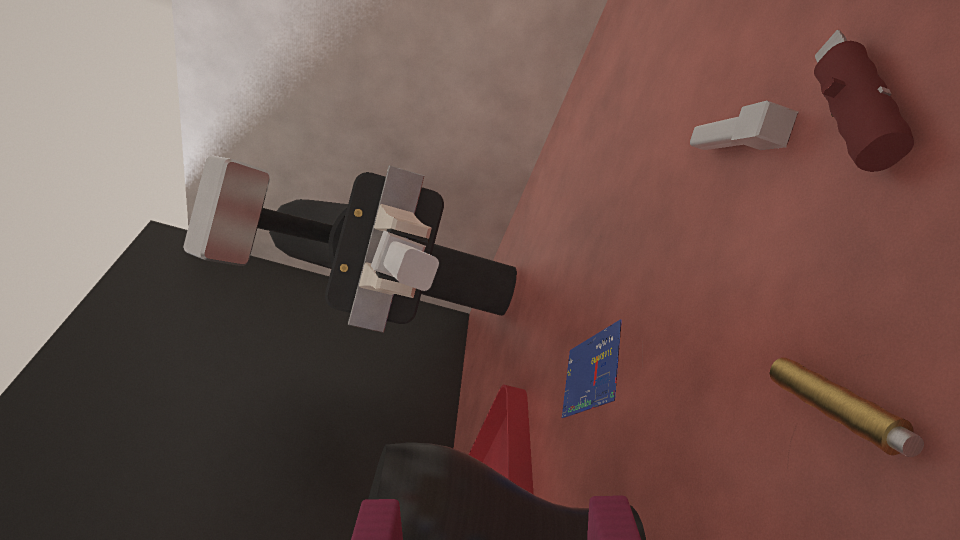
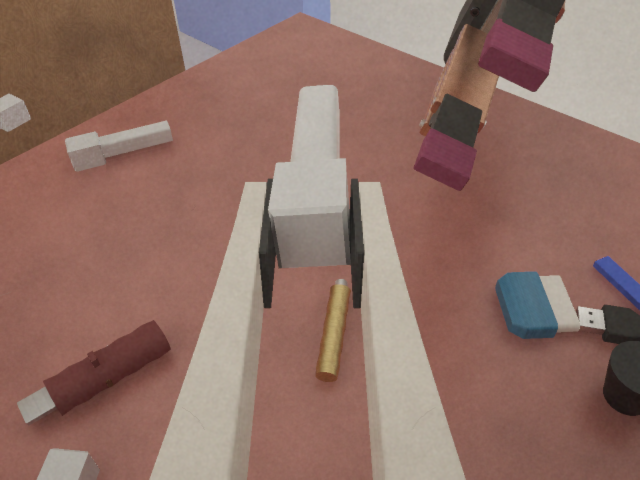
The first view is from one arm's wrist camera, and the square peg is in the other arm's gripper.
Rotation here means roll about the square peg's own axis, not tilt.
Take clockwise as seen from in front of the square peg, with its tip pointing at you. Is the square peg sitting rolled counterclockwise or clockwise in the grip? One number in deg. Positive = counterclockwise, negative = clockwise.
-5

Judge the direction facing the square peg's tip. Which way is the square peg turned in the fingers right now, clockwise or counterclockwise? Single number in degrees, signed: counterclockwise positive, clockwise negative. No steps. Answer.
-5
